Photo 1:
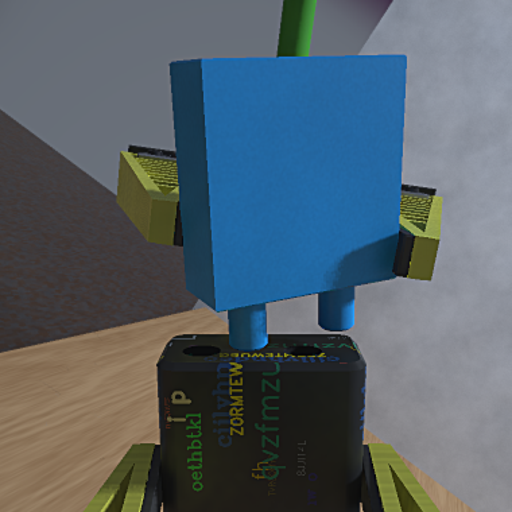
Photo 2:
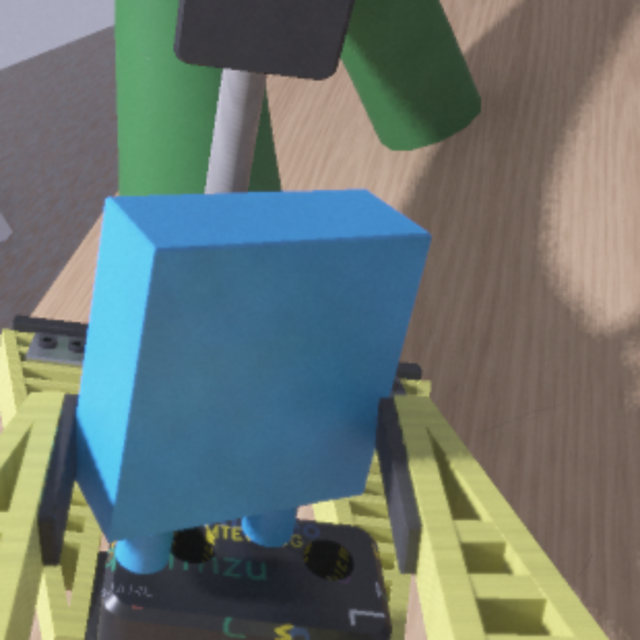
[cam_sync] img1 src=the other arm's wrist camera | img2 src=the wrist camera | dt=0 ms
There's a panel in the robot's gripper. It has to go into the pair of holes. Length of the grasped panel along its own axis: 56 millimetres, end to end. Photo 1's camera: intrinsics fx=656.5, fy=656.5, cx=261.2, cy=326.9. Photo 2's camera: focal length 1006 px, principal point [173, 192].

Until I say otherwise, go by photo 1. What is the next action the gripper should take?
Swing the panel's back end 6 degrees farther from the camera, pivoting on its leading end. Roll it 26 degrees clockwise, as seen from its back end. Shift the panel 8.9 mm left and 2.7 mm closer to the camera. Then slide it straight in.

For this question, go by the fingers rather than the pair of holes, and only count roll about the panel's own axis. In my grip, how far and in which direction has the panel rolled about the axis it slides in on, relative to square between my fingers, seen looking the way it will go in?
27° counterclockwise

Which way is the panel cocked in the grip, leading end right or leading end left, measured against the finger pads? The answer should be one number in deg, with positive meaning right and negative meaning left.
10
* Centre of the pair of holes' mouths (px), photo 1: [252, 350]
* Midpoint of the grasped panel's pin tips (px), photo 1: [293, 335]
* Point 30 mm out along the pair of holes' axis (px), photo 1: [251, 209]
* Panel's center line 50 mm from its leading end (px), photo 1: [290, 91]
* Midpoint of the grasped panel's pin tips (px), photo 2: [206, 544]
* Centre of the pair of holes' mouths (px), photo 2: [260, 551]
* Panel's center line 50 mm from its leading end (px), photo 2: [264, 254]
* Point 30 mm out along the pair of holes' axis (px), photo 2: [292, 403]
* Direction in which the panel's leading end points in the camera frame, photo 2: [-0.15, 0.92, 0.37]
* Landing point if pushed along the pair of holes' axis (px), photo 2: [203, 557]
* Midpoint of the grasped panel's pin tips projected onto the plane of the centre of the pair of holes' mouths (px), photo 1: [293, 347]

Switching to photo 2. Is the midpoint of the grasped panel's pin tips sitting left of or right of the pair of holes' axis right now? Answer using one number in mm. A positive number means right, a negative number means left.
-8.5

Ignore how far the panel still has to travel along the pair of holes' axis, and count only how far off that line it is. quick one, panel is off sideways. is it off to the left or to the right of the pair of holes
to the left

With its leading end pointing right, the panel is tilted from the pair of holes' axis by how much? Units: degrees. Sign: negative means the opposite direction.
-1
